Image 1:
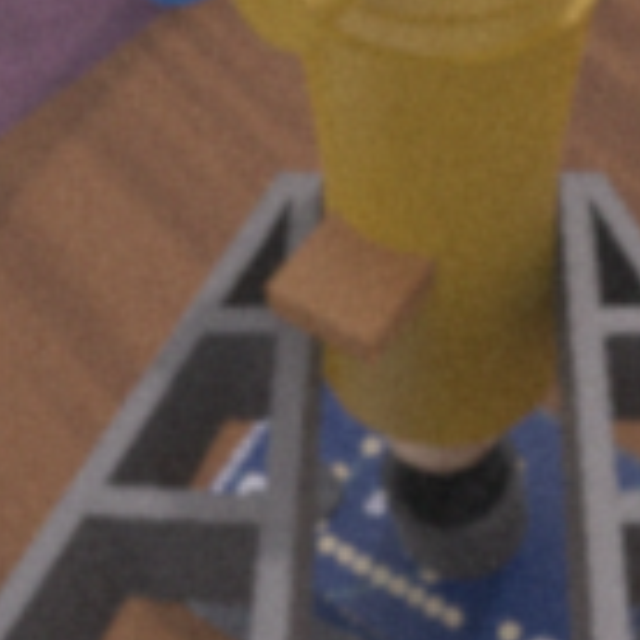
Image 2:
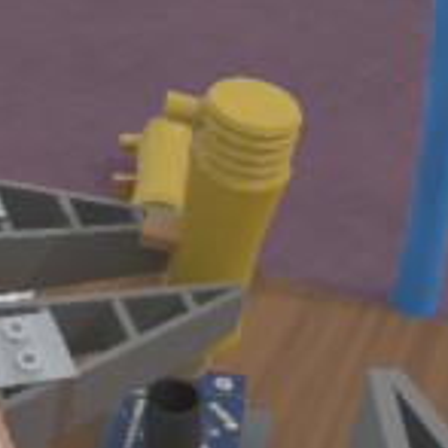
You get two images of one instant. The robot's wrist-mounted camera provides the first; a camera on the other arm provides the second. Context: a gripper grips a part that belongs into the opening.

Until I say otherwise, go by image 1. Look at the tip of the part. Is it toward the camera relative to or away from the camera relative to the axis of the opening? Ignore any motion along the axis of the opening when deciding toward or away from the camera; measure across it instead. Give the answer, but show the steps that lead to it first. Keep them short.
Image 1: tip at [440, 419], opening at [450, 474]
Image 2: tip at [183, 363], opening at [174, 396]
Let g be the gap along the axis, d the offset away from image 1's camera, and s the offset to the right in image 1
s ≈ 0.4 mm
In image 1 it looks 5.3 mm out along the axis: 0.36 g + 0.93 d = 5.3
In image 2 it looks 7.8 mm out along the axis: 0.72 g + 0.42 d - 0.55 s = 7.8
Solving: g = 10.1 mm, d = 1.8 mm
Answer: away

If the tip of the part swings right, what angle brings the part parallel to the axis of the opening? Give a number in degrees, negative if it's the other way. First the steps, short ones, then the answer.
Tip at [440, 419]
50 mm back along its center line: [440, 36]
If it were straight, that would be at [363, 117]
The difference has a component of 96.2 px right
At about 15.1 px/mm, that's 96.2 / 15.1 = 6.4 mm
Its back end leans asin(6.4 / 50) = 7° that way, so its tip points left
Answer: +7

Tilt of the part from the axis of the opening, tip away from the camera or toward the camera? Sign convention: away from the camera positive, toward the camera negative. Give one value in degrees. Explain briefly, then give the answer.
Tip at [440, 419]
50 mm back along its center line: [440, 36]
If it were straight, that would be at [363, 117]
The difference has a component of 65.8 px away from the camera
At about 12.06 px/mm, that's 65.8 / 12.06 = 5.5 mm
Its back end leans asin(5.5 / 50) = 6° that way, so its tip points toward the camera
Answer: -6

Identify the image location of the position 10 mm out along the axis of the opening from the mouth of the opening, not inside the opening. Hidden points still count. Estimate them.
[440, 437]

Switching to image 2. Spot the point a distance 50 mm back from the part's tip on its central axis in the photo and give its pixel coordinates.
[231, 189]

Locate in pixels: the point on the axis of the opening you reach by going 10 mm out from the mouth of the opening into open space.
[176, 365]

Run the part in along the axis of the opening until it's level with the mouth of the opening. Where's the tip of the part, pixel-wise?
[181, 394]

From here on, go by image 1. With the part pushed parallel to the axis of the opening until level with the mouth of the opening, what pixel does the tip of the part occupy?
[450, 457]

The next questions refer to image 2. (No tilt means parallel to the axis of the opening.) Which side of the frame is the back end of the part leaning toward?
Right
